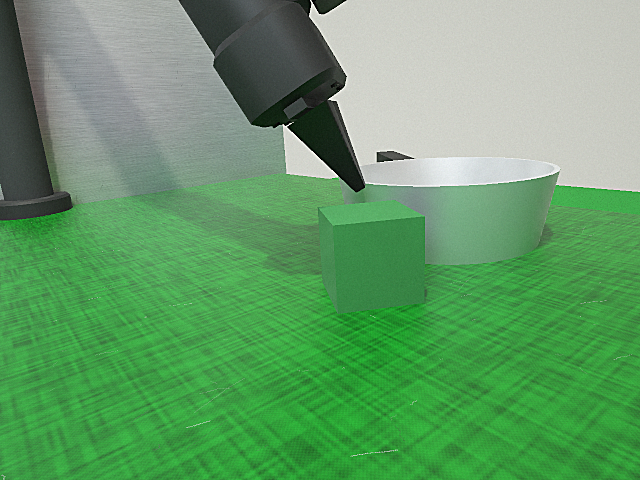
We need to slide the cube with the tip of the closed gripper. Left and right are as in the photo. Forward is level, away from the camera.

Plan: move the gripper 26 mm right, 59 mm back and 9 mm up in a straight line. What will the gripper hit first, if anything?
Nothing
